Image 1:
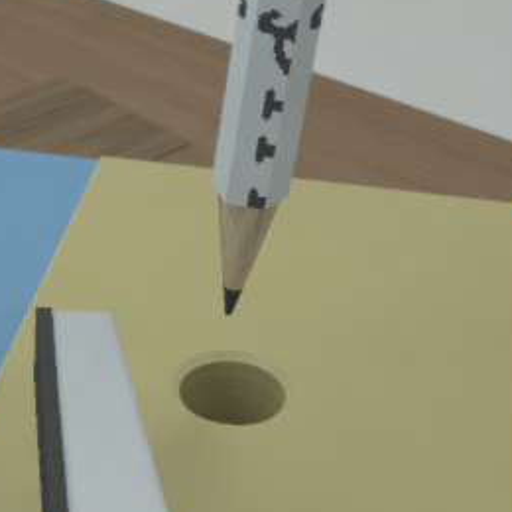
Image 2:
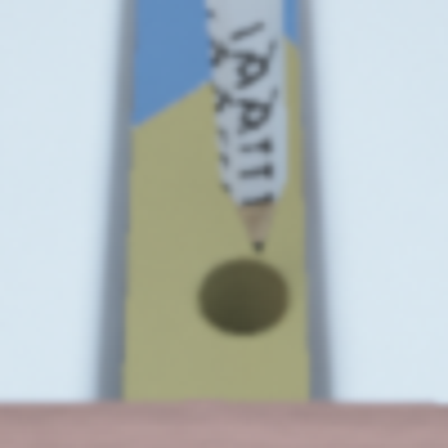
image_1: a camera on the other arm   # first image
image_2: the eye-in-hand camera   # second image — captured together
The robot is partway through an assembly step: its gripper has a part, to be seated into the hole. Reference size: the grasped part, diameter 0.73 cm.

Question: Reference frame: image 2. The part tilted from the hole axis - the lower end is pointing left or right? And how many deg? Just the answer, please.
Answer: 2 degrees right
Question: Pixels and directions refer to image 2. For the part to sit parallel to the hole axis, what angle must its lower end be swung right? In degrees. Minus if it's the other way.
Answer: -2
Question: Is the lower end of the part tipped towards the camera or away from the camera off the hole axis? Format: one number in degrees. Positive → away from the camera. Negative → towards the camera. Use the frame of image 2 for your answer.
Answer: -4
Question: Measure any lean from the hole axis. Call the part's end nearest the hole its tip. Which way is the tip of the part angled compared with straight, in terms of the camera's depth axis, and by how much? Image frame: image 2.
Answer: Toward the camera, 4°
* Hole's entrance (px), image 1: (232, 386)
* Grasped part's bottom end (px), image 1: (228, 313)
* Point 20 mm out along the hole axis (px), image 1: (246, 225)
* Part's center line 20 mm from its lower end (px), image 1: (258, 140)
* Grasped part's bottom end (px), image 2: (259, 251)
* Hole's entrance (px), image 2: (243, 293)
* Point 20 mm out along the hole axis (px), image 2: (243, 213)
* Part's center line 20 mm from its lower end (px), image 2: (253, 154)
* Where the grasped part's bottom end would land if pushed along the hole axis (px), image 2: (258, 291)
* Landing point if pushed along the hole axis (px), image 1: (221, 393)
